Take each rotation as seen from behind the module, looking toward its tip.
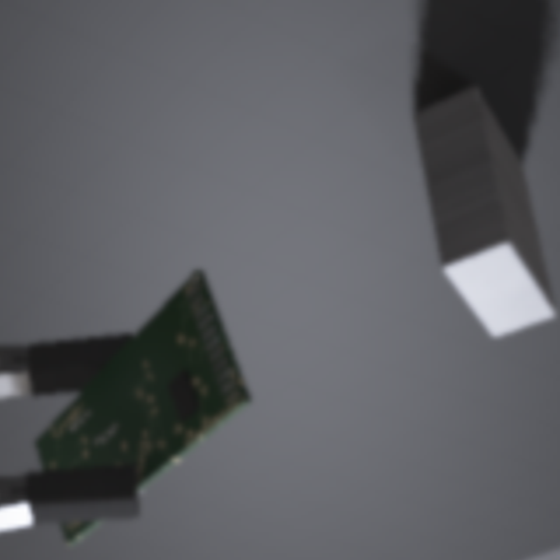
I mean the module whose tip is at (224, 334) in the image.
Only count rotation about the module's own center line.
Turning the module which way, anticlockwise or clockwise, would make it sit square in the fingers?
Anticlockwise

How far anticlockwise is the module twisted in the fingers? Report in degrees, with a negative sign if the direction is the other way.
-19
